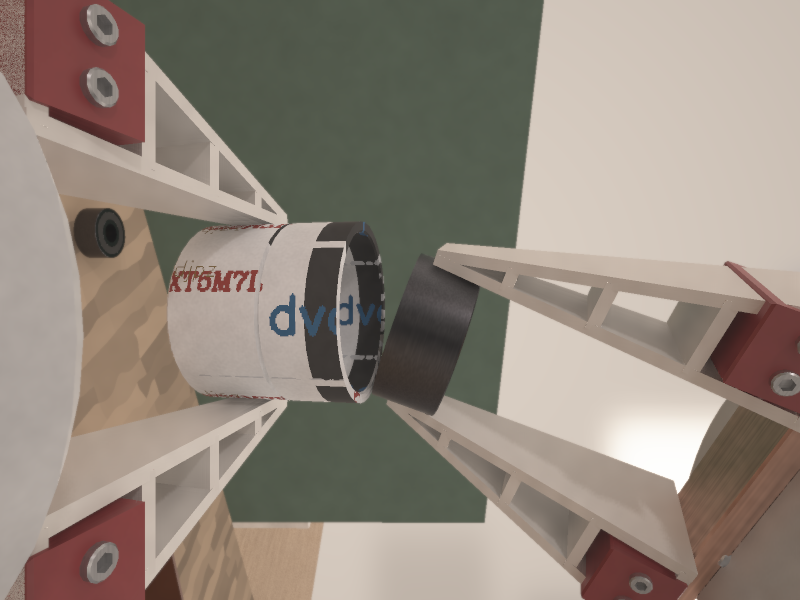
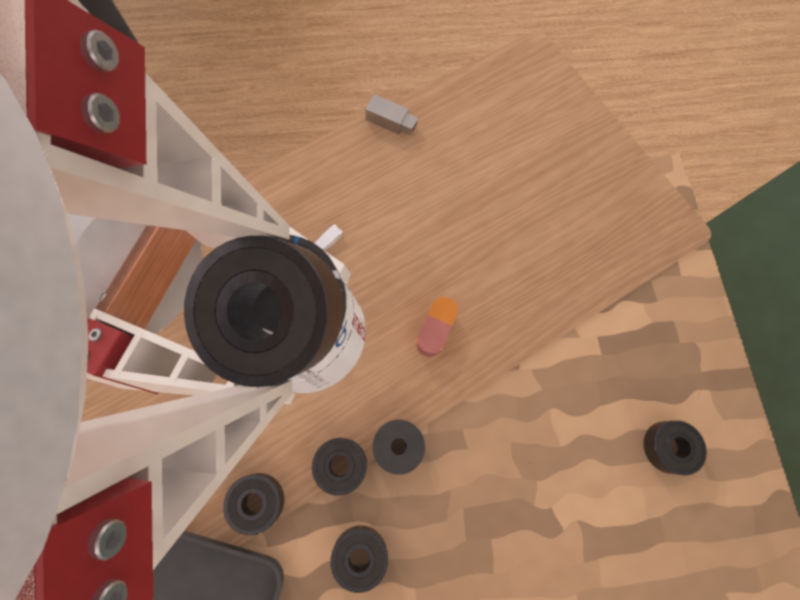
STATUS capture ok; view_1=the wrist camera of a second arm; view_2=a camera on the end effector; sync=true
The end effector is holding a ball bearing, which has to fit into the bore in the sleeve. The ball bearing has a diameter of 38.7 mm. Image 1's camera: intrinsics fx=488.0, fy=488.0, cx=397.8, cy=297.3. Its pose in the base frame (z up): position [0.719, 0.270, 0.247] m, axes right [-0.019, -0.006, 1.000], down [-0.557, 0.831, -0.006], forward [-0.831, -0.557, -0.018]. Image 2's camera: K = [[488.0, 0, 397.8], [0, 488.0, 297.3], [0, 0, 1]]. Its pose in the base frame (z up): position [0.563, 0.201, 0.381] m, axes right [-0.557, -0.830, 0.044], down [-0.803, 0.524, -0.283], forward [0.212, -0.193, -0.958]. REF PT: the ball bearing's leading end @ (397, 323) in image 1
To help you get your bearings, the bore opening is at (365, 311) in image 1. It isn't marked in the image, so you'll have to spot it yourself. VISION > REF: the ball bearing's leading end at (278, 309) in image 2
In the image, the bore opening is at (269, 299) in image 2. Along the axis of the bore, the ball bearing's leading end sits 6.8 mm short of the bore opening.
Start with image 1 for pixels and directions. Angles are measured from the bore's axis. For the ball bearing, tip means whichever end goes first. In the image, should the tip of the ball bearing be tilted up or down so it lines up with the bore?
down

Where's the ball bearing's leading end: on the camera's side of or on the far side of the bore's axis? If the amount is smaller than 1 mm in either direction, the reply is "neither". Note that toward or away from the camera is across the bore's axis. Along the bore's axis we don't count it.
far side

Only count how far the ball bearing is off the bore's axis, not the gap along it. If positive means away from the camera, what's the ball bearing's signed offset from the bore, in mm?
+7.5 mm

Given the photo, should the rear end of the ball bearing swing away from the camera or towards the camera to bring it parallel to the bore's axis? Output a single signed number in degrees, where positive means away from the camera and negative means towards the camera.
-7.8

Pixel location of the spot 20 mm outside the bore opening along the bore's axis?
(445, 312)

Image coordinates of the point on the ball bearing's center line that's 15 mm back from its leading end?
(452, 342)

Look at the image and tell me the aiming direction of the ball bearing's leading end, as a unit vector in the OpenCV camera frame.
[-0.94, -0.33, 0.07]

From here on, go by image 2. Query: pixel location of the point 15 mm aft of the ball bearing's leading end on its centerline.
(256, 311)

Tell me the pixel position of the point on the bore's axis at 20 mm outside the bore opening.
(242, 274)

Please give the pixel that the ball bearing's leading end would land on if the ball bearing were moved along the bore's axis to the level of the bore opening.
(286, 316)

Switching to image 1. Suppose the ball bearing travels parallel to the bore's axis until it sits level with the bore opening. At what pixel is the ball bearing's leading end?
(372, 323)
